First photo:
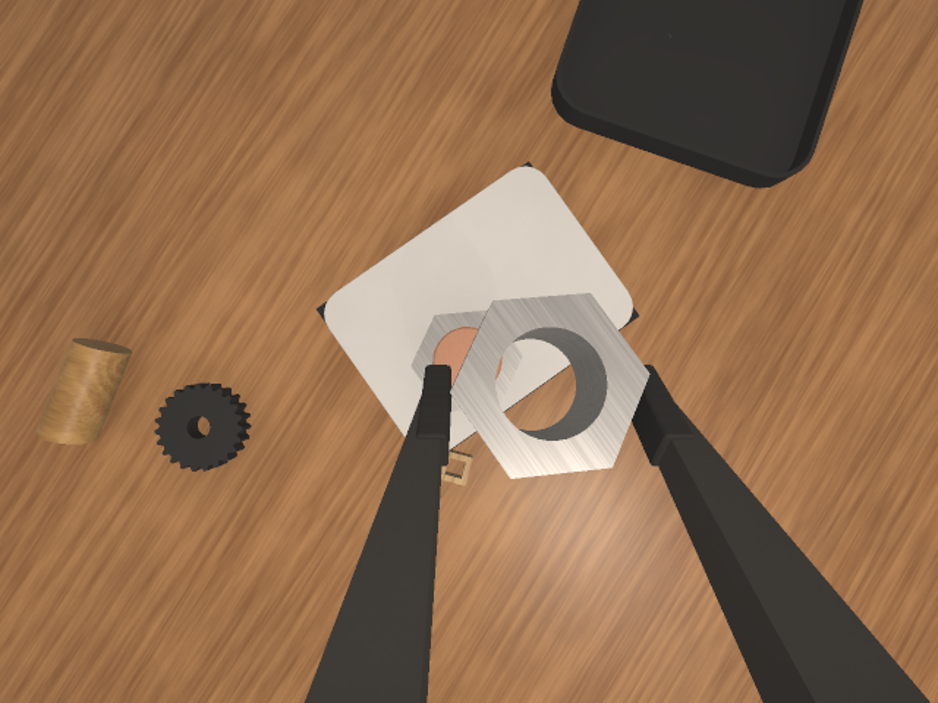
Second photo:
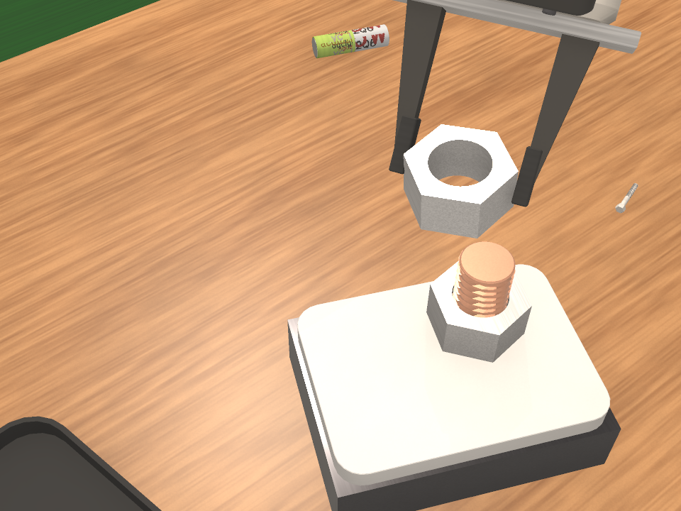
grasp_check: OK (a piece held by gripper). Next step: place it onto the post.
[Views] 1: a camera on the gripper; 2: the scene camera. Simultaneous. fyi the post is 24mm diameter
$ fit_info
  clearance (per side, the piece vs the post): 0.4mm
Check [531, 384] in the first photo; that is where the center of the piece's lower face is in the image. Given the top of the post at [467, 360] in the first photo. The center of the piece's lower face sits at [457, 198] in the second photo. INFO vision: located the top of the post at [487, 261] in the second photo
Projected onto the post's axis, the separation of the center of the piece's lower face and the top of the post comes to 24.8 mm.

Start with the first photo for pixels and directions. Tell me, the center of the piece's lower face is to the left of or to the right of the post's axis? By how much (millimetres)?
right, 17.2 mm

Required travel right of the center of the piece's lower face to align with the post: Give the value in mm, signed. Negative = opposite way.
-17.2

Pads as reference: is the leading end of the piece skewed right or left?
left

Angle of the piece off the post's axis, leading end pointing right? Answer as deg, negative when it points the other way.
-2.8

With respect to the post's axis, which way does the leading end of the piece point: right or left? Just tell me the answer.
left

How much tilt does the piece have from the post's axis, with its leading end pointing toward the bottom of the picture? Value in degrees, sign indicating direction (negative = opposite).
4.2

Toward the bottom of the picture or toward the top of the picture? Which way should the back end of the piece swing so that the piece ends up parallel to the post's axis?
down

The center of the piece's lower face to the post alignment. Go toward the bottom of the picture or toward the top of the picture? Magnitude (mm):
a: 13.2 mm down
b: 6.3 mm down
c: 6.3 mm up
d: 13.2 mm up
c

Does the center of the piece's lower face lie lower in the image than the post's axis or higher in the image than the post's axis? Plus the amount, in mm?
lower, 6.3 mm
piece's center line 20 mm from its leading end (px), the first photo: [551, 383]
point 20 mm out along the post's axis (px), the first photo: [467, 360]
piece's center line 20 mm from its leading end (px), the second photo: [460, 163]
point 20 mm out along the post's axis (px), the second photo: [494, 228]
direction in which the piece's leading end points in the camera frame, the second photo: [0.06, 0.62, 0.78]
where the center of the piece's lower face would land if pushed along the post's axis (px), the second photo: [451, 239]
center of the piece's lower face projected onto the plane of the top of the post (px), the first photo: [518, 379]

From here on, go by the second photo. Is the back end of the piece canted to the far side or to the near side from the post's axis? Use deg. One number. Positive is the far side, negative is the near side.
-3.8

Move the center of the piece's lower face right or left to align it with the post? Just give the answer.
right

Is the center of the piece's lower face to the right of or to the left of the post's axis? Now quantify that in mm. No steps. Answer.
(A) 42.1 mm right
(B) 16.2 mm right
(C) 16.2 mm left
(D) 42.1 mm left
C
